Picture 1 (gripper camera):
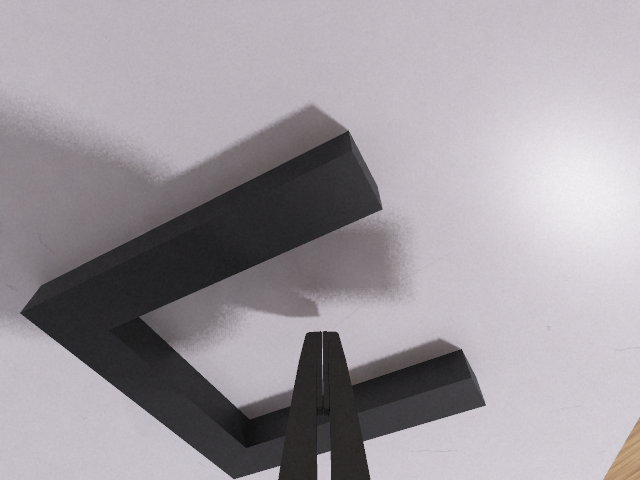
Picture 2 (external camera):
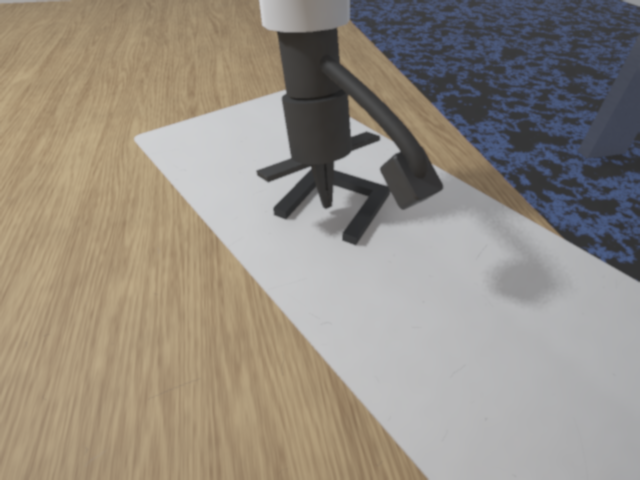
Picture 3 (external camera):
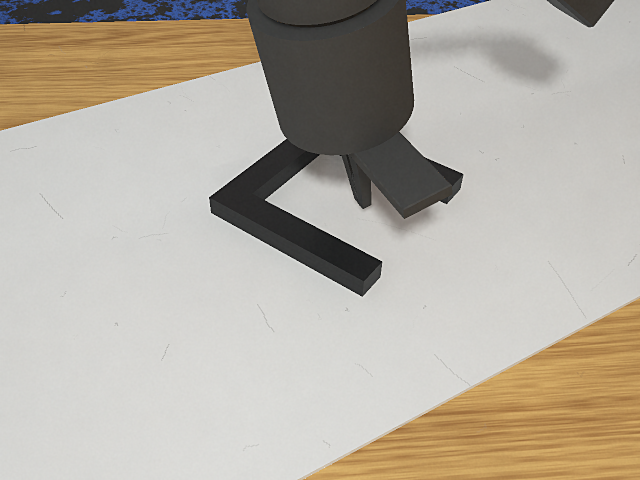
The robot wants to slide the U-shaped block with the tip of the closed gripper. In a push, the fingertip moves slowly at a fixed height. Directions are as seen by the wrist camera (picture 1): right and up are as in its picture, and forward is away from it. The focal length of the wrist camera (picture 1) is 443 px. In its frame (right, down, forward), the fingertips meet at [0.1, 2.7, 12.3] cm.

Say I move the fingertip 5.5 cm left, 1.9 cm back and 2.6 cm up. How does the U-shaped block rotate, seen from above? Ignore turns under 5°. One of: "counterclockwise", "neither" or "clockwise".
counterclockwise

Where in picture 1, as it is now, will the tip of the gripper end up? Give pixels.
[88, 241]
